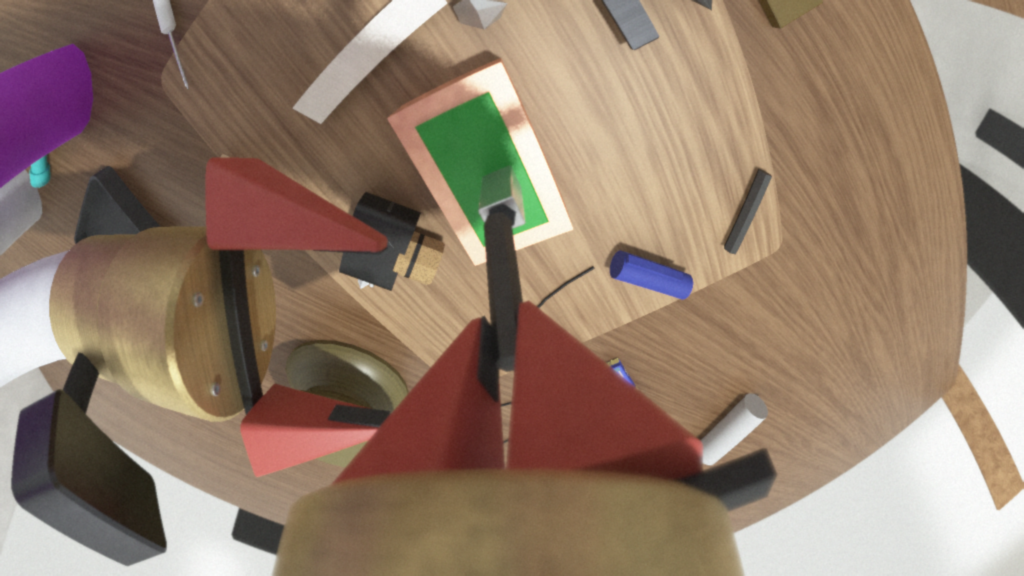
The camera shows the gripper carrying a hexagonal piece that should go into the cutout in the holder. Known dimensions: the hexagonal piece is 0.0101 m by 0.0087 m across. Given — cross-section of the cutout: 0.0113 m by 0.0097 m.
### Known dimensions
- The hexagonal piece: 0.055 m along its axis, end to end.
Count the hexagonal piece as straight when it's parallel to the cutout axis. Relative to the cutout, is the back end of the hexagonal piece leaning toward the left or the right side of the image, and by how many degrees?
Toward the right side, 4.5 degrees

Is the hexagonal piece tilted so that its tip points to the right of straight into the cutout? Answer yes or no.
no

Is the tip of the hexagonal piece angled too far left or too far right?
Too far left

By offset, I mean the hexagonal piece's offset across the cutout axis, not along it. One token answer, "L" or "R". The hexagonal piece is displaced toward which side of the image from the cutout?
L

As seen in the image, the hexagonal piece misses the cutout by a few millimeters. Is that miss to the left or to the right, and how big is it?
To the left, 1.7 mm

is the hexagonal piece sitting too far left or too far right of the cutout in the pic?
too far left

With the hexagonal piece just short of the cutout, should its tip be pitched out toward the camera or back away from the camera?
Back away from the camera

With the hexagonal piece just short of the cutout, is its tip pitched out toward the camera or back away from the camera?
Out toward the camera

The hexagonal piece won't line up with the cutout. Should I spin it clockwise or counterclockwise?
Spin it 12.3° counterclockwise.

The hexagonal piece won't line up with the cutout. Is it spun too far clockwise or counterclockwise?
It's spun 12.3° too far clockwise.
